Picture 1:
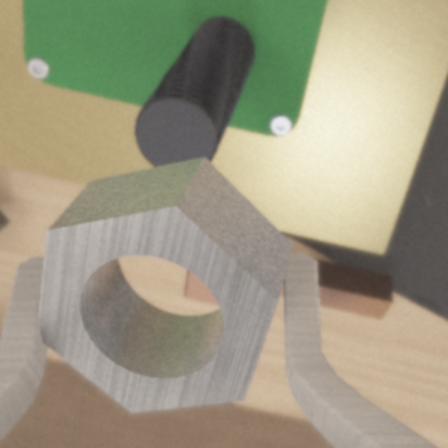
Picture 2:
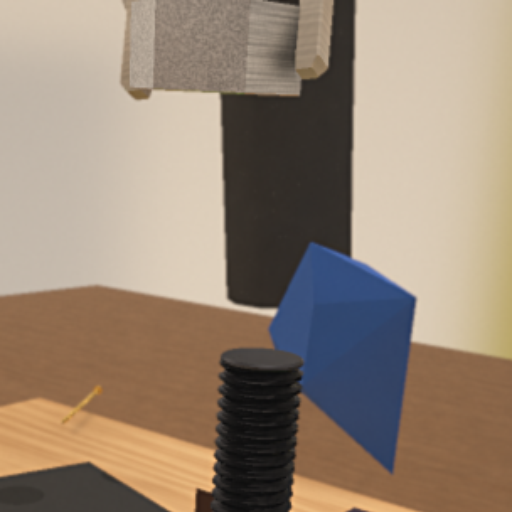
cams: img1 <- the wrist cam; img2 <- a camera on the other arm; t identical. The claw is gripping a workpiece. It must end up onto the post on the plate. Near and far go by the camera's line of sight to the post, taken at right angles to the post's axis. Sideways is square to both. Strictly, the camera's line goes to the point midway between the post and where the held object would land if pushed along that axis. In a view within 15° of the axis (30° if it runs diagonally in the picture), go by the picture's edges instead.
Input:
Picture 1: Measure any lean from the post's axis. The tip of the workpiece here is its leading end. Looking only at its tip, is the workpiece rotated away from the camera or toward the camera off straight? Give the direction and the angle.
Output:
Away from the camera, 2.4°

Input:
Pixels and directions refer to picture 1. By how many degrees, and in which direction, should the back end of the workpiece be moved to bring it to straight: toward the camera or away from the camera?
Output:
2.4°, away from the camera

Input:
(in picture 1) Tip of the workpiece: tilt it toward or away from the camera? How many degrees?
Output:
Toward, 2.4°

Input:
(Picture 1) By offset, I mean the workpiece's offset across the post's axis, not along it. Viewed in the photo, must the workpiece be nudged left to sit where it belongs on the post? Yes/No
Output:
Yes

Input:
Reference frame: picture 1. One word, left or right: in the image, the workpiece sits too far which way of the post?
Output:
right

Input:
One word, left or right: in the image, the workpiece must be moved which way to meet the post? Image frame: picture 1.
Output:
left

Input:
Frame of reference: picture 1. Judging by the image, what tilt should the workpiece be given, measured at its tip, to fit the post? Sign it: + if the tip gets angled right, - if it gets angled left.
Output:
-2.8°

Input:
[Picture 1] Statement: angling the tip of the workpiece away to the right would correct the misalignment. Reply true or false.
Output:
false

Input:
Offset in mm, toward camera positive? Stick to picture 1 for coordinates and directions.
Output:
10.1 mm
